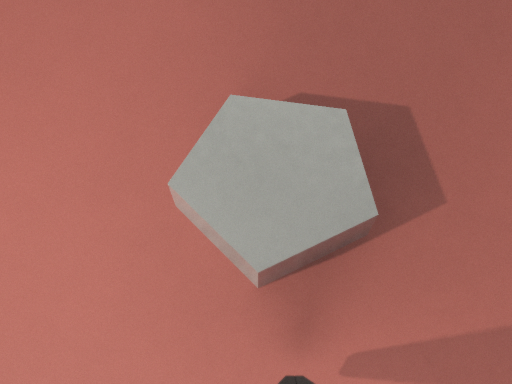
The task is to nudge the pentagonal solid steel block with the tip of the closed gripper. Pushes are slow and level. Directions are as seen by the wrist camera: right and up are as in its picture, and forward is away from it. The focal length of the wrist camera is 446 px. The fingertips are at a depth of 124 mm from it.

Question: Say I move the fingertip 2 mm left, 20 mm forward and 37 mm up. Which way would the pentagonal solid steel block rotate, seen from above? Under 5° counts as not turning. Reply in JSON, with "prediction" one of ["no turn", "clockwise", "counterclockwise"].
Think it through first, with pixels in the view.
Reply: The push goes from (294, 383) to (282, 241).
In the view, it goes mostly up.
The center of mass is at (275, 181).
The push's line passes through the center of mass.
Pushing up, through the center of mass, slides it with almost no turn.
Answer: {"prediction": "no turn"}

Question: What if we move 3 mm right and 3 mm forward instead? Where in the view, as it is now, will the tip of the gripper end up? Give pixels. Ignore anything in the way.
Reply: (304, 379)

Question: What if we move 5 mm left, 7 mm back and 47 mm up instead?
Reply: (277, 217)
